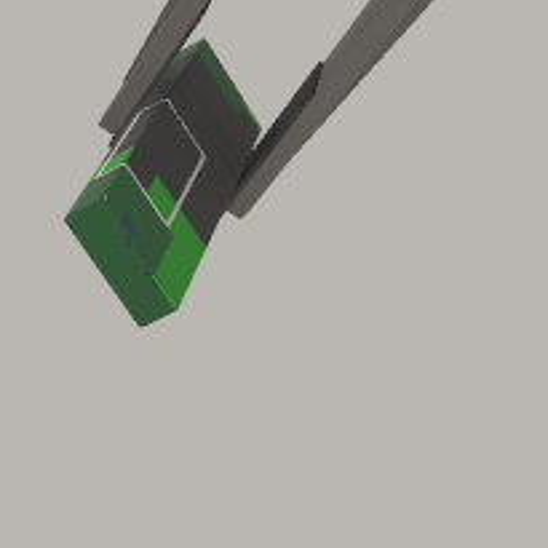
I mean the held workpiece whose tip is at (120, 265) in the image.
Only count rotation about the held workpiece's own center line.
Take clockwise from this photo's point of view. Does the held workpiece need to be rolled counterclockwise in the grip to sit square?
yes
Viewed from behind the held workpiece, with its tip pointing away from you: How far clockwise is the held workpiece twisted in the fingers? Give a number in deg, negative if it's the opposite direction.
-24
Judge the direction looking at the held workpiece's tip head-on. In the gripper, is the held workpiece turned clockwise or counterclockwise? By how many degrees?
clockwise, 24°
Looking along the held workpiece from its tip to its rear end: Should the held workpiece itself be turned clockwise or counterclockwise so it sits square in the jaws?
counterclockwise
